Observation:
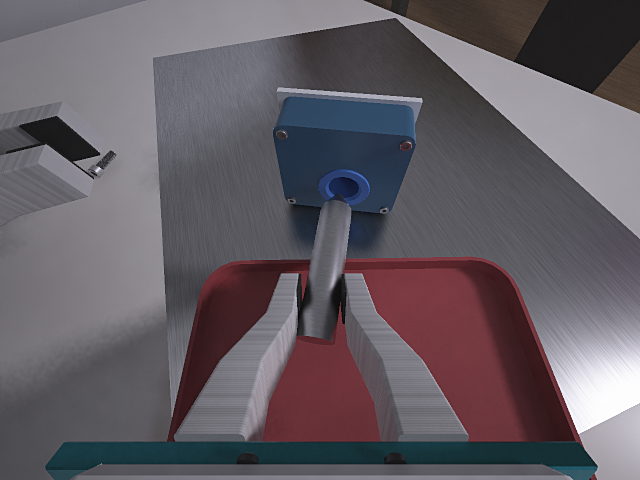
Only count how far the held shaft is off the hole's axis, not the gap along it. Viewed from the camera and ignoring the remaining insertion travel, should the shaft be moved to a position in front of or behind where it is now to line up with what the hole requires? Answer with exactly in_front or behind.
behind

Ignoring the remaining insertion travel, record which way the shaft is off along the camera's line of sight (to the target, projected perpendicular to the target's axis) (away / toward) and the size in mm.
Toward, 5.3 mm

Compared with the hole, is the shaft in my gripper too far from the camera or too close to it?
It's too close to the camera.

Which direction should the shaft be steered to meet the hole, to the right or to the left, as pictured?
It should be steered to the right.

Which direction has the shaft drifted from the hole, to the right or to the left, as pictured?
It has drifted to the left.

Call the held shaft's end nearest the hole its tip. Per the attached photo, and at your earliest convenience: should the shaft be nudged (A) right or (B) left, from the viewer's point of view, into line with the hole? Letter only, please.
A
